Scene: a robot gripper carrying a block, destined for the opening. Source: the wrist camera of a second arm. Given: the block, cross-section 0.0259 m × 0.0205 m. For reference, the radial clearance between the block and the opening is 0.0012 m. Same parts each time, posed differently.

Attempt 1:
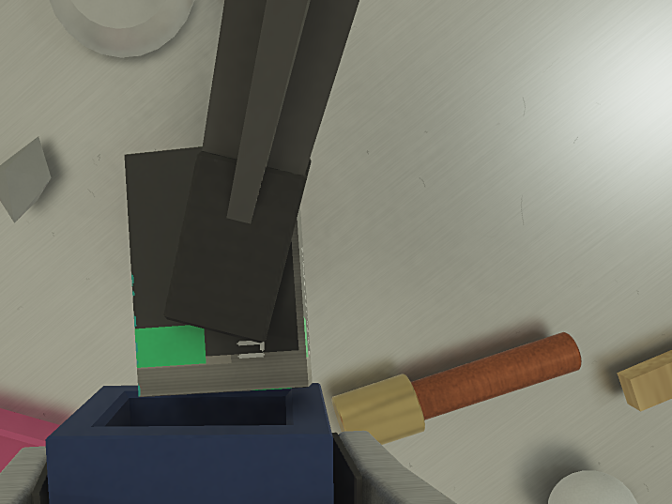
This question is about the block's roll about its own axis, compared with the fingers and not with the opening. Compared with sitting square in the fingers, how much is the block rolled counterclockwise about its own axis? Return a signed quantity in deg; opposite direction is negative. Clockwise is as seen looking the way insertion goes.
1

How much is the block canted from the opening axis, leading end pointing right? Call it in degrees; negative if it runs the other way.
2

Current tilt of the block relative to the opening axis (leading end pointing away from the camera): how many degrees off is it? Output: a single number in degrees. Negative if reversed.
-11
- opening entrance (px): [199, 406]
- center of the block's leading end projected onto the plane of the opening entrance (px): [231, 406]
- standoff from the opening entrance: 2.7 mm

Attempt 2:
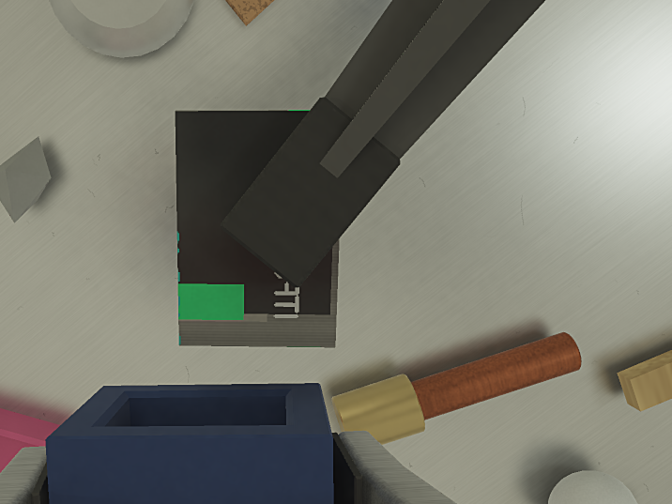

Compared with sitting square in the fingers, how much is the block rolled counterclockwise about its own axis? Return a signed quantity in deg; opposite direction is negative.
0

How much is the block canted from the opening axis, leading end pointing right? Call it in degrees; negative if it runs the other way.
-2

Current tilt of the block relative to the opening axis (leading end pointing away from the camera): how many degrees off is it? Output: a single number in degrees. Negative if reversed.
6
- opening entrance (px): [199, 406]
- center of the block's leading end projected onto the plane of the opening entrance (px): [258, 388]
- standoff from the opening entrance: 10.4 mm

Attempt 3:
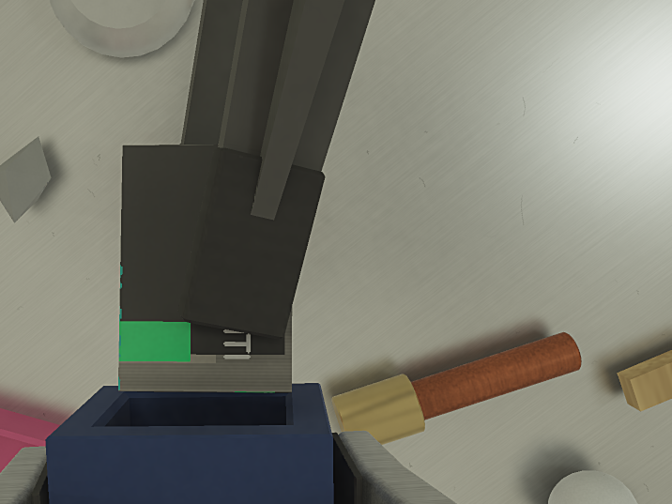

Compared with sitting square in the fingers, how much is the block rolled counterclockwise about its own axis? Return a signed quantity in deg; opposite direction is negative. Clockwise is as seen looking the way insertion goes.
-15

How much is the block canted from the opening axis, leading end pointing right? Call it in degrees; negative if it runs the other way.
-2

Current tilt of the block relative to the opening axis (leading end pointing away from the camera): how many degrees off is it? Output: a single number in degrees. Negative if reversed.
-13
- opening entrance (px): [199, 406]
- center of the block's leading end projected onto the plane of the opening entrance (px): [209, 408]
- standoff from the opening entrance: 2.7 mm

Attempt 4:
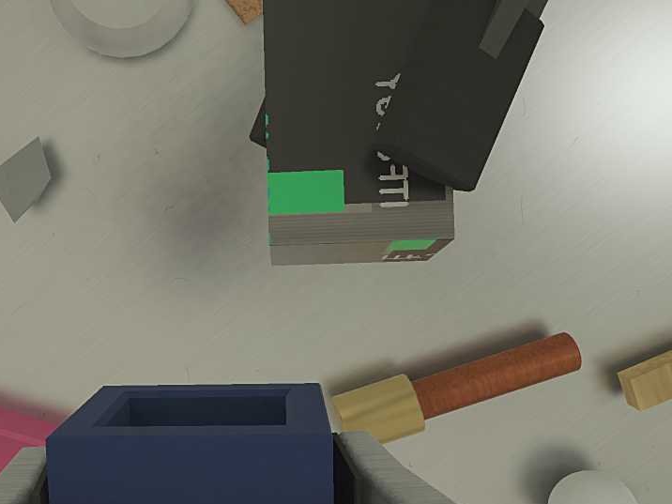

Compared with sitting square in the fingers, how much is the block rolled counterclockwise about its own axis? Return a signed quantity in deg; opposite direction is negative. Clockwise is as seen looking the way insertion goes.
-30

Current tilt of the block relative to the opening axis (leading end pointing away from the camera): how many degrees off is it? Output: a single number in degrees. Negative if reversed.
-11
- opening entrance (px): [199, 406]
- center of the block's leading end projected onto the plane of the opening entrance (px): [354, 408]
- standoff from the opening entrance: 24.5 mm

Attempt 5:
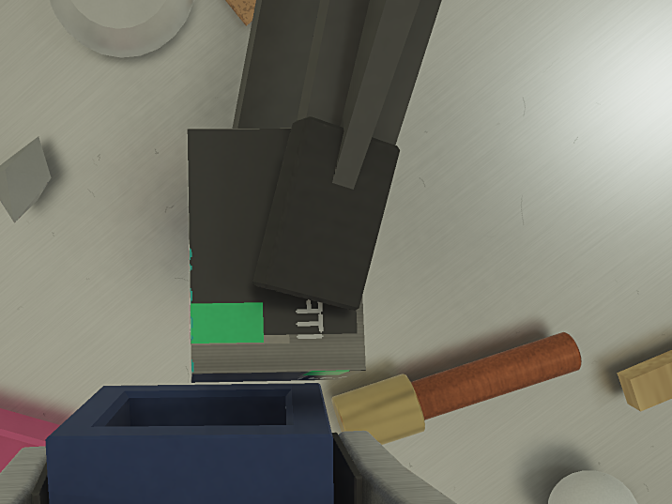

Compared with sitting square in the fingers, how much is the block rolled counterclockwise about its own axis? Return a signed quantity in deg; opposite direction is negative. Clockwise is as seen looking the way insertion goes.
-15

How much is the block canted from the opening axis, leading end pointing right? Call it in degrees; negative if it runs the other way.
0

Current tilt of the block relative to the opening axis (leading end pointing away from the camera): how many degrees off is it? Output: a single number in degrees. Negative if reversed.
-15
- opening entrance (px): [199, 406]
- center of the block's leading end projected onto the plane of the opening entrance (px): [272, 407]
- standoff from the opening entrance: 5.0 mm

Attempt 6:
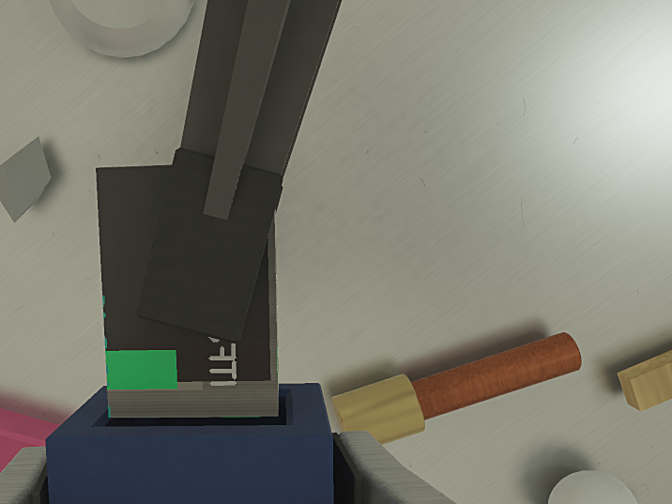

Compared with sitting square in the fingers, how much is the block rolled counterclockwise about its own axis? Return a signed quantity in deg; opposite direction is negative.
0

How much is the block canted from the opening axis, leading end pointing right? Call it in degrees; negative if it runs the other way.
0

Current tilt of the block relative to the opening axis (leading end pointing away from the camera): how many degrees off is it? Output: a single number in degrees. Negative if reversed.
0
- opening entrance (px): [199, 406]
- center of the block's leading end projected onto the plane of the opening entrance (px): [199, 406]
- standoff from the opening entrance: 0.7 mm

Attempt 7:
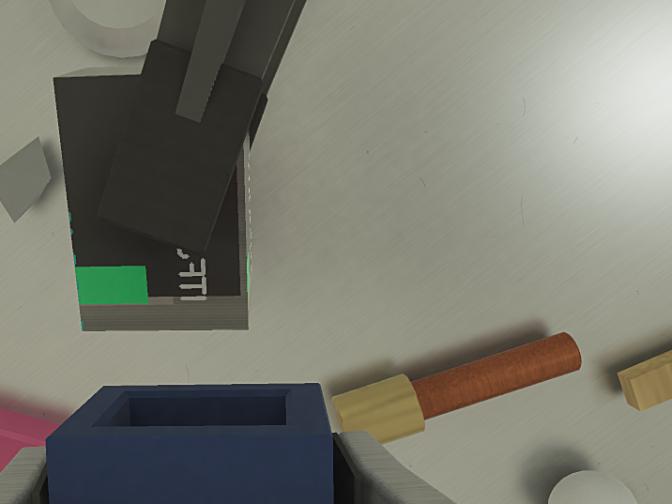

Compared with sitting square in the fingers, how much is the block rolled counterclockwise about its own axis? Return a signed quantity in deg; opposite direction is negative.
0

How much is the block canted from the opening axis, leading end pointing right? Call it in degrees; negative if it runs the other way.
1

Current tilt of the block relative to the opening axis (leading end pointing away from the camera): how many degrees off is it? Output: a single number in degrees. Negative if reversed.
14
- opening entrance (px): [199, 406]
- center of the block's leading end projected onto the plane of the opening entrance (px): [176, 402]
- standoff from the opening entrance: 16.1 mm

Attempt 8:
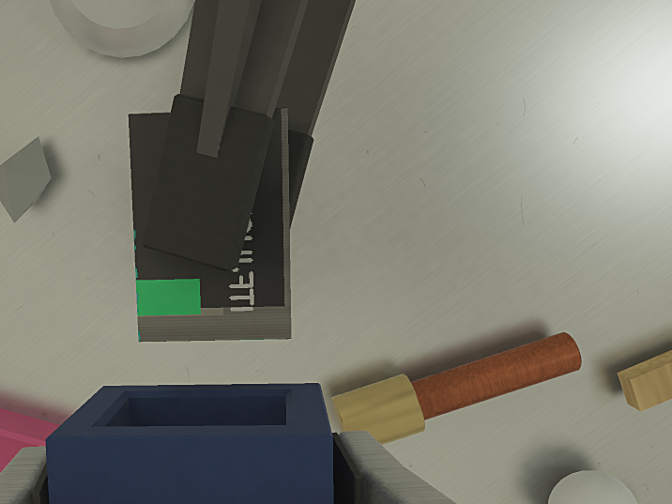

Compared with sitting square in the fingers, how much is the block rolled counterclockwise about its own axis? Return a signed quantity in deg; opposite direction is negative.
15

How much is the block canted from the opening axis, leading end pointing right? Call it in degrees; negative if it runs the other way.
0

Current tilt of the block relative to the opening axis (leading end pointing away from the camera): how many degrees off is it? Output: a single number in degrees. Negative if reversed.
0
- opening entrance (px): [199, 406]
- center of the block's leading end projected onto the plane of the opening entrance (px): [220, 386]
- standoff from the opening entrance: 10.2 mm
